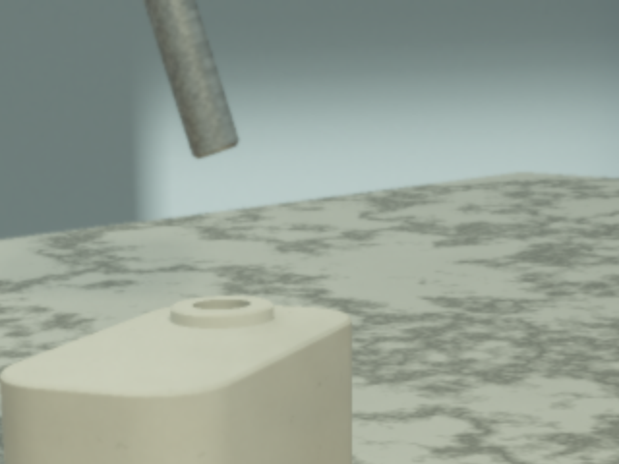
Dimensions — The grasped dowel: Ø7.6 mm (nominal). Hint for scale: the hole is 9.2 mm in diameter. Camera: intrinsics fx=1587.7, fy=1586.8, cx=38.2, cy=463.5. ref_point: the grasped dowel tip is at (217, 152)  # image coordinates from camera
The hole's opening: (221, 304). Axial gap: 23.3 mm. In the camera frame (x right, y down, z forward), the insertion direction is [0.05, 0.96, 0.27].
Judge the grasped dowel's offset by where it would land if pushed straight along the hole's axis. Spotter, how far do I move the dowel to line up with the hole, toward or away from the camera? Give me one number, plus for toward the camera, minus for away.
+3.0 mm
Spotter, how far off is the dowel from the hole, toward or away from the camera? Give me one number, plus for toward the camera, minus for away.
-3.0 mm
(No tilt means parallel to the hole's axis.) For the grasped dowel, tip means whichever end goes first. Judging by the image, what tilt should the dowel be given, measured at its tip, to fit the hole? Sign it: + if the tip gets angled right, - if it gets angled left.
-16.3°
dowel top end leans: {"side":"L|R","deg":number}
{"side":"L","deg":16.3}
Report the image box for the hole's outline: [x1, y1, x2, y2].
[192, 299, 251, 309]
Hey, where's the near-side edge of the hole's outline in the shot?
(221, 309)
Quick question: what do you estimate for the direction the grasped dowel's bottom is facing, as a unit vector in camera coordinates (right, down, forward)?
[0.32, 0.93, 0.18]
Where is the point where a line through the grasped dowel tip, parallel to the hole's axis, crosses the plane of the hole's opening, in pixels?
(220, 301)
